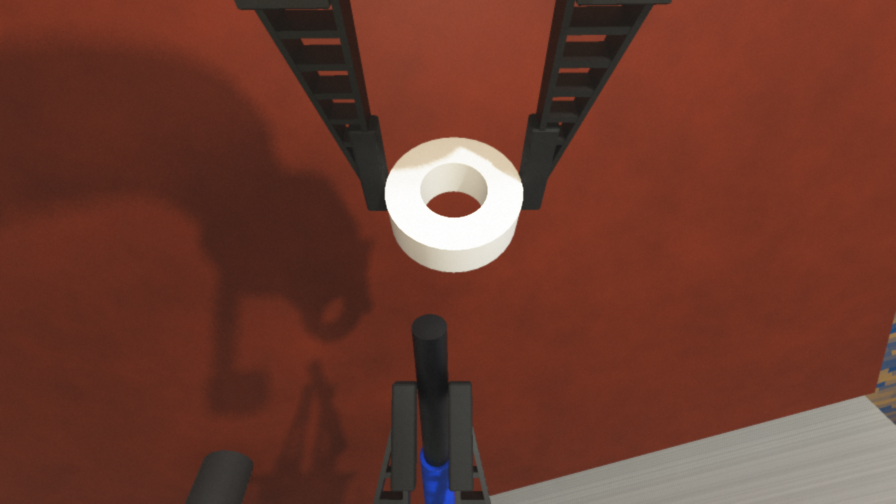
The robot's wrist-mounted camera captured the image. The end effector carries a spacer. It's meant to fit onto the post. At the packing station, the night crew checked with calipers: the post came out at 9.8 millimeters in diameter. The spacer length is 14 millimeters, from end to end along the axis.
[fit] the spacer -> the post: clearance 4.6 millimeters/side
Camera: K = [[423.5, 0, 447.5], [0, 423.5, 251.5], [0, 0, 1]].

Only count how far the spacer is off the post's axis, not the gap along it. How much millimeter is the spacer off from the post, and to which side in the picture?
8 mm to the right
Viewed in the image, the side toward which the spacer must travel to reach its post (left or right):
Left
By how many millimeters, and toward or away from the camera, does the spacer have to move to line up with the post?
29 mm toward the camera.
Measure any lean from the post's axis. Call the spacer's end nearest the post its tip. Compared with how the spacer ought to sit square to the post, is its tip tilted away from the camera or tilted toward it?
Away from the camera
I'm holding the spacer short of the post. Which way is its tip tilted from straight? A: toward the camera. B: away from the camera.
B
